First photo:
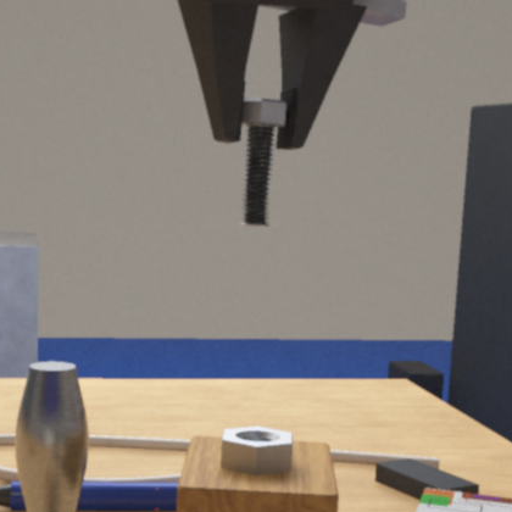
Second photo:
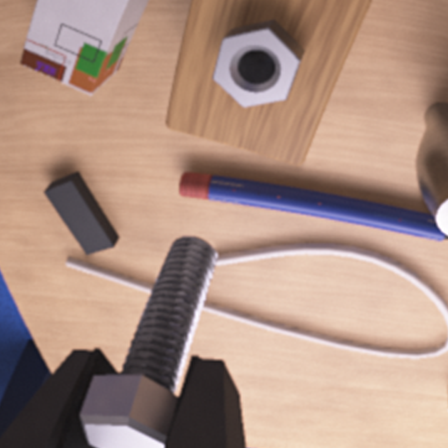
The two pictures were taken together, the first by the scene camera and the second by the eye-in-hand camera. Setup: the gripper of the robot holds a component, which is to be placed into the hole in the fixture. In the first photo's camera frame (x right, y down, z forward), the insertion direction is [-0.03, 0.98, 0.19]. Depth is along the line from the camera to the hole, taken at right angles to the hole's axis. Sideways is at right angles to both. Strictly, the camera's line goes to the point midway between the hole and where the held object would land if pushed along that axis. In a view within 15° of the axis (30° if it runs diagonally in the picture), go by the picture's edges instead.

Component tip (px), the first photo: (254, 225)

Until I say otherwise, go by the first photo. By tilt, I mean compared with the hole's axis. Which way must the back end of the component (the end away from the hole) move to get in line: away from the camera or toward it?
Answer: Toward it

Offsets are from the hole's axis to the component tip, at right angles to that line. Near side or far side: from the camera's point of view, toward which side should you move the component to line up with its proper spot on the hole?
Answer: Near side

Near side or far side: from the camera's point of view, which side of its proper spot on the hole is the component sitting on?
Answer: Far side
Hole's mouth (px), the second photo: (255, 69)
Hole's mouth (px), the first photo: (257, 436)
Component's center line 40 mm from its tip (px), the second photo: (130, 441)
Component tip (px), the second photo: (194, 252)
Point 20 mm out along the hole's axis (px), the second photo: (239, 95)

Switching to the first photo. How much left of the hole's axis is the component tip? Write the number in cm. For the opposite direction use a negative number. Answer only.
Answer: 0.42
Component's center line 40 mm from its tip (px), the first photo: (262, 103)
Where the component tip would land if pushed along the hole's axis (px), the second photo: (259, 103)
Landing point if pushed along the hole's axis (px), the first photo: (245, 427)

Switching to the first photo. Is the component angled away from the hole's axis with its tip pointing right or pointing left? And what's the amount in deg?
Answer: Left, 1.0°
